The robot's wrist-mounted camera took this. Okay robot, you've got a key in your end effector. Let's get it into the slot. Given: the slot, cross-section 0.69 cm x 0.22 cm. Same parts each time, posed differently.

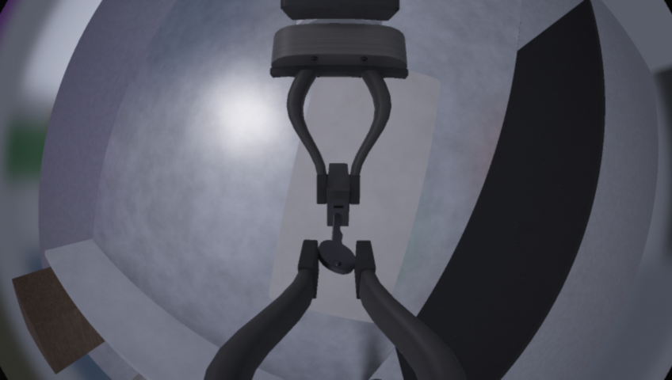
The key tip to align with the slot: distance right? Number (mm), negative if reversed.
-0.1
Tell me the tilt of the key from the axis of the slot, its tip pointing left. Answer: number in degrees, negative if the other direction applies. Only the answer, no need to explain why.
-1
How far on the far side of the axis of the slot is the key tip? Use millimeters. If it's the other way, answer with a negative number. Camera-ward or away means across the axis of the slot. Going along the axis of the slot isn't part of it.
+1.9
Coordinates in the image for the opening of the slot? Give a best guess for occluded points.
[338, 206]
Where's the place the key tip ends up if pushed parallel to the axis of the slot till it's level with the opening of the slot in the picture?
[338, 209]
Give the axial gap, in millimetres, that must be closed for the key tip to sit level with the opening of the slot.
6.8 mm

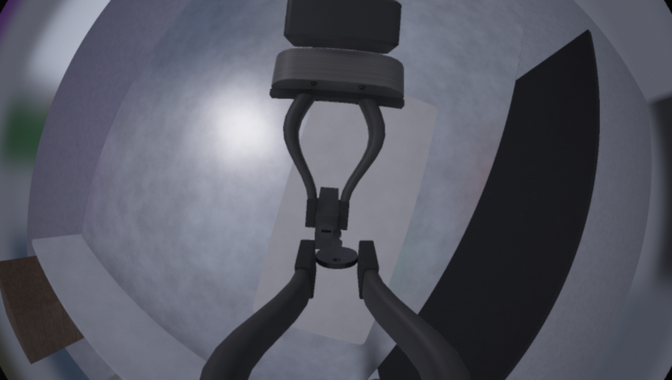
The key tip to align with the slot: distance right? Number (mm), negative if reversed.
-8.1
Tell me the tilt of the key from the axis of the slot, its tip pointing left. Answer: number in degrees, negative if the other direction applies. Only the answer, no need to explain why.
-1
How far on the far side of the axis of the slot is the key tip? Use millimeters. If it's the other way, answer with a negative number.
-3.4
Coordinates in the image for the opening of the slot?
[326, 231]
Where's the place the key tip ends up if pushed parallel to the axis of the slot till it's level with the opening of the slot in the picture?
[338, 227]
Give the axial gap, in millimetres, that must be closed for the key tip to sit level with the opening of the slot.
3.1 mm

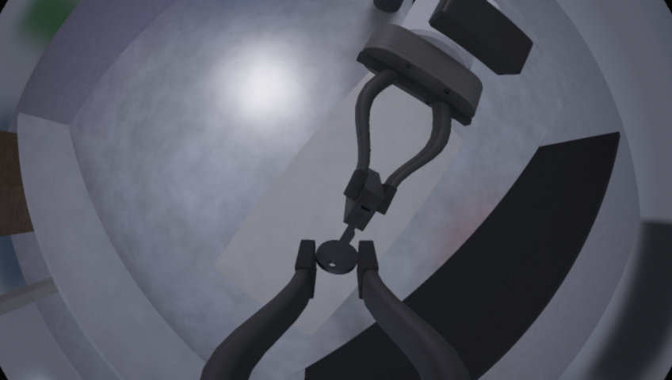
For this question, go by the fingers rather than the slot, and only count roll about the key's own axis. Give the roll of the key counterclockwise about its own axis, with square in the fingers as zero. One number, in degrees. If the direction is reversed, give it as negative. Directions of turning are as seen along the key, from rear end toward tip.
-7
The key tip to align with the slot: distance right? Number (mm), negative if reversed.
+2.6
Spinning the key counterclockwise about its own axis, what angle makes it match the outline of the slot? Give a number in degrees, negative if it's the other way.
-18
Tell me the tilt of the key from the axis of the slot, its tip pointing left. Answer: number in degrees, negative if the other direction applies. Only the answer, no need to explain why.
-18
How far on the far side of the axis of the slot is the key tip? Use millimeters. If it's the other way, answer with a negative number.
0.0
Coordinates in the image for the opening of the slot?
[365, 208]
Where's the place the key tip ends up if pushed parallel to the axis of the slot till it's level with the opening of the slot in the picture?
[361, 208]
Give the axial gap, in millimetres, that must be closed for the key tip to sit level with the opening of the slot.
5.0 mm

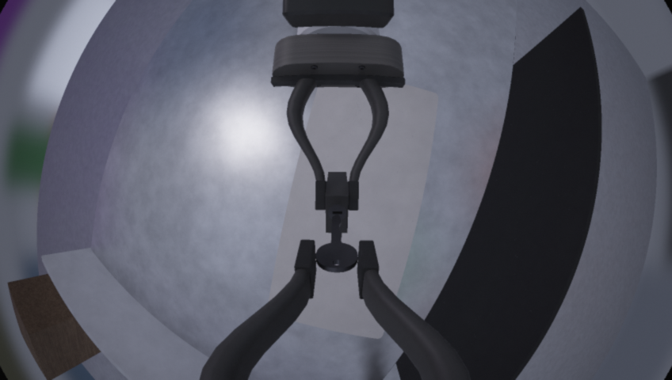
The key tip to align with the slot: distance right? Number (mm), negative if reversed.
0.0
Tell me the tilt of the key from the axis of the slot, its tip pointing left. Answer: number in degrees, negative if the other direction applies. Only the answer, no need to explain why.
0
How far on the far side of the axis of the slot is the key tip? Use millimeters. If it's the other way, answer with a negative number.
0.0
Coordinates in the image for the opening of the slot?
[337, 212]
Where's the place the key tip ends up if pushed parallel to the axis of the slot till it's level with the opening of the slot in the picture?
[337, 212]
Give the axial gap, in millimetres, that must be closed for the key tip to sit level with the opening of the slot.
4.6 mm

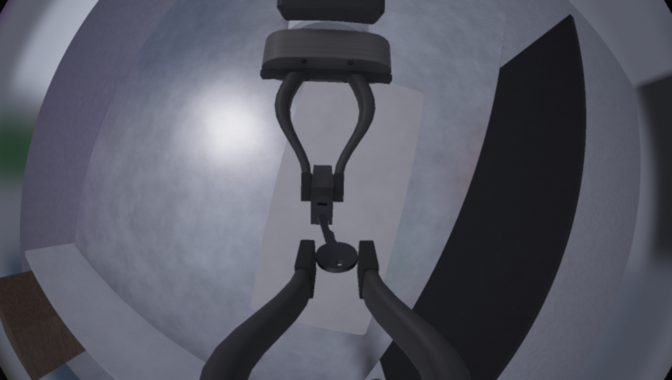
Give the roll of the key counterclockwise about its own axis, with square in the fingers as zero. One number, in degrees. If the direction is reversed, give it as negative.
0
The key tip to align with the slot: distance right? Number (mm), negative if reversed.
0.0
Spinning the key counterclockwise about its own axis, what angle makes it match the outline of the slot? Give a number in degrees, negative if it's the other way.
-2
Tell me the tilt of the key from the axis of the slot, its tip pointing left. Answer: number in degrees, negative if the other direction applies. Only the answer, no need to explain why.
+10
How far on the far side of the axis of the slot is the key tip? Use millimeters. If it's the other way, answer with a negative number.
+3.0
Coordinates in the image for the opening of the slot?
[322, 204]
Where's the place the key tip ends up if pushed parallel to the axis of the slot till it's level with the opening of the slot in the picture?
[322, 208]
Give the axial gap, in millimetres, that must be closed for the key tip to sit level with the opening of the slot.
9.7 mm

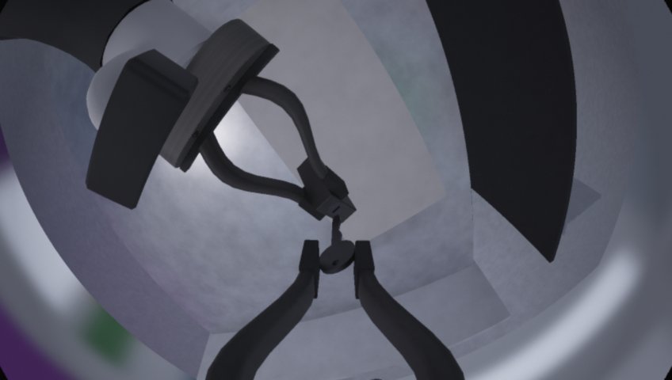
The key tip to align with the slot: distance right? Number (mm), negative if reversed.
+1.3
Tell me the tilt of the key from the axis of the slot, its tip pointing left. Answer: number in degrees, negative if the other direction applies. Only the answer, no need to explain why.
-13
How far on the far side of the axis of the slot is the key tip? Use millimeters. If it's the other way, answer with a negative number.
-2.2
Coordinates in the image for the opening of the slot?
[336, 209]
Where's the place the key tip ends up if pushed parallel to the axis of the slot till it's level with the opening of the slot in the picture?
[333, 208]
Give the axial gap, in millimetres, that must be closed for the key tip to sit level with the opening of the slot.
7.3 mm

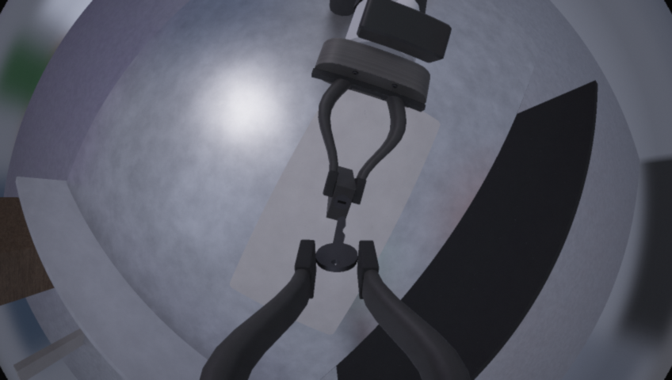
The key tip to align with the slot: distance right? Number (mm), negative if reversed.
-0.5
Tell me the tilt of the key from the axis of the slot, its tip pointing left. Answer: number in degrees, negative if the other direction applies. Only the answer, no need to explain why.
-5
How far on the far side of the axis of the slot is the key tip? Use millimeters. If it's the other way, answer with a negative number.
-1.4
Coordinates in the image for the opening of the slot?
[341, 202]
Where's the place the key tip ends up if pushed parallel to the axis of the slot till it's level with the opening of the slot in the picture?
[342, 200]
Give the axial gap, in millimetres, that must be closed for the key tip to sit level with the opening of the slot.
27.1 mm

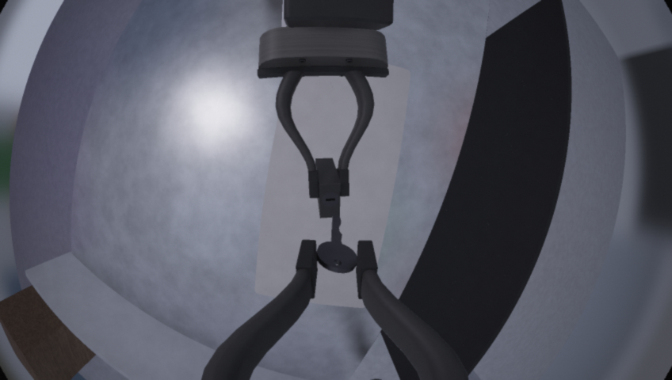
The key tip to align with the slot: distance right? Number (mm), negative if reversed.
-2.1
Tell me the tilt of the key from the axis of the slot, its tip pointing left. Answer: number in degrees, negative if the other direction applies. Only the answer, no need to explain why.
-7
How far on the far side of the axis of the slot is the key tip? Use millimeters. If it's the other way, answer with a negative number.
+0.4
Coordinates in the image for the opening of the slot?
[330, 199]
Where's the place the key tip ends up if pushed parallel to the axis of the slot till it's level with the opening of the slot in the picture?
[333, 199]
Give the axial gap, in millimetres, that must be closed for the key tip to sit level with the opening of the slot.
20.9 mm
